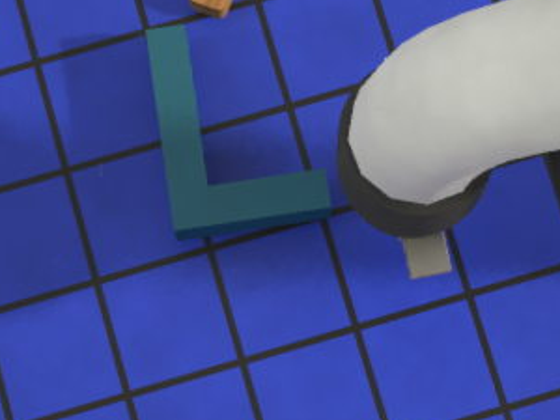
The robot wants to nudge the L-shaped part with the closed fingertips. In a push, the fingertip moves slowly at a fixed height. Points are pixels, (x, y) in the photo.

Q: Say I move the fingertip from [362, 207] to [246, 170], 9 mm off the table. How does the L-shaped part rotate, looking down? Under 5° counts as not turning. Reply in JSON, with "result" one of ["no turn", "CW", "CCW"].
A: {"result": "no turn"}
